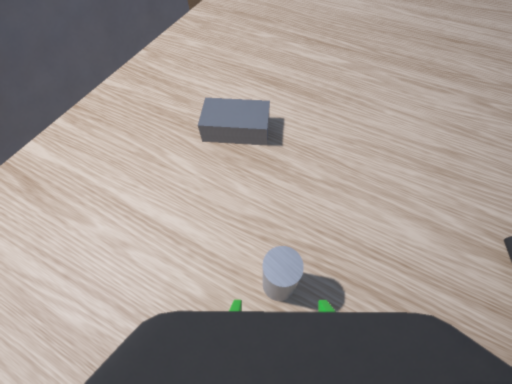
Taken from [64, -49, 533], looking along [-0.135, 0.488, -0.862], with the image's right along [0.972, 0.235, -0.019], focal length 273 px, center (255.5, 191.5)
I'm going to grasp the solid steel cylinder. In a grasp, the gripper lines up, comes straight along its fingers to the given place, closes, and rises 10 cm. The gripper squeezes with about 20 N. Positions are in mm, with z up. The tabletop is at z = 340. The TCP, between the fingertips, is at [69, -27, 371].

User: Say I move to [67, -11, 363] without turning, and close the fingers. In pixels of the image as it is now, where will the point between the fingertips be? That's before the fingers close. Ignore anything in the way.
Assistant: [281, 283]

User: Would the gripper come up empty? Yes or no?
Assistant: No

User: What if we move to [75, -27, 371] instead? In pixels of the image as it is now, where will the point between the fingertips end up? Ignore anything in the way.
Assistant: [291, 312]

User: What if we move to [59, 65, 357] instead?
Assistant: [289, 182]

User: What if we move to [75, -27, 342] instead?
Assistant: [288, 317]
